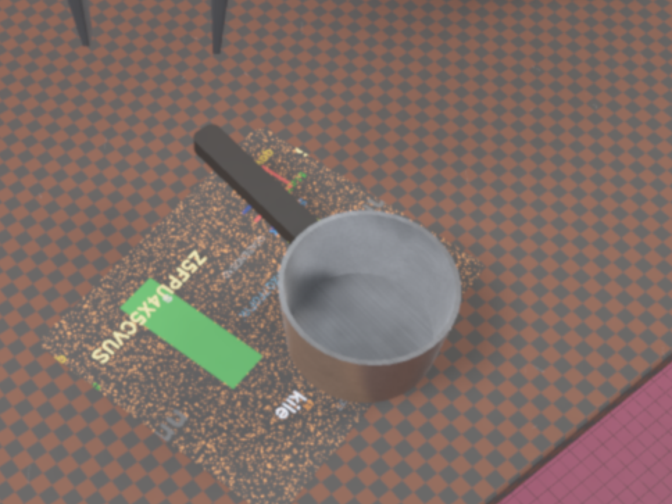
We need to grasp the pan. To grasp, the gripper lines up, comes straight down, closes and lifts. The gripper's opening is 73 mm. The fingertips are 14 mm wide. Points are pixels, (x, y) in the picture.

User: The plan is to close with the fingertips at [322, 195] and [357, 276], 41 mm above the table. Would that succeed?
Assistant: Yes.
